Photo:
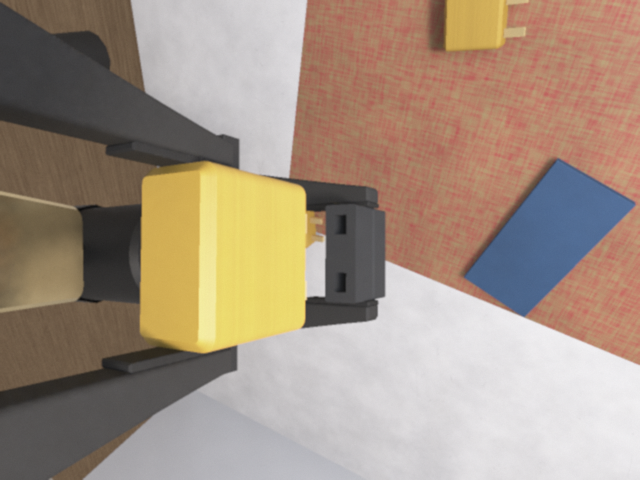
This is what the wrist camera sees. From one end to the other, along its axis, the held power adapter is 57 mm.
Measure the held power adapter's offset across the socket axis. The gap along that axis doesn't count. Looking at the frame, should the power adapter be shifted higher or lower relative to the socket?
Higher
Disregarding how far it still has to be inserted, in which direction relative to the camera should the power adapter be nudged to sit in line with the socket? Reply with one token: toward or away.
toward
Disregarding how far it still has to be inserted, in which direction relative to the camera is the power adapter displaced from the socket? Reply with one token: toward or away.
away
